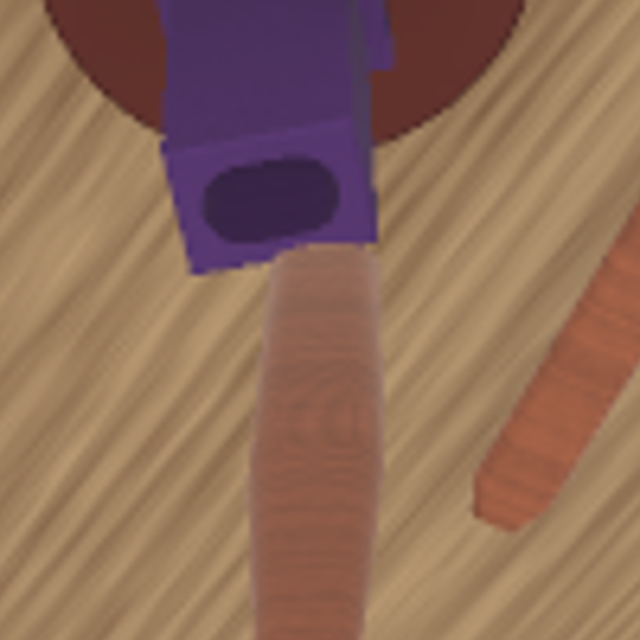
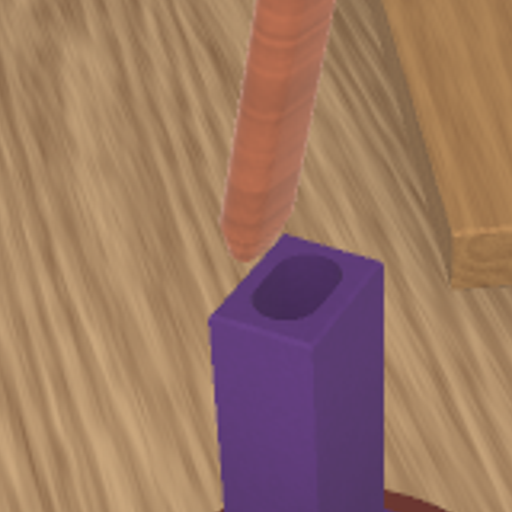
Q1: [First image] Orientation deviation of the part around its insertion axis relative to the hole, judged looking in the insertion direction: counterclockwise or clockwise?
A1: clockwise

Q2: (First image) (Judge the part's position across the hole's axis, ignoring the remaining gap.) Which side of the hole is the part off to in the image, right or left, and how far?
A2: Right, 4 mm

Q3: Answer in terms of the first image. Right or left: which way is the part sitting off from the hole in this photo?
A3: right

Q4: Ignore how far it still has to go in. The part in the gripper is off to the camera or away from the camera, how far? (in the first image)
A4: Away from the camera, 2 mm.

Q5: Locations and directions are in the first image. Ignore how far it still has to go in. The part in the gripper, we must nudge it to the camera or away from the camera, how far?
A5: To the camera, 2 mm.

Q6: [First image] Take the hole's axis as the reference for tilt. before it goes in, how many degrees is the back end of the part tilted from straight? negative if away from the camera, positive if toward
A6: +12°
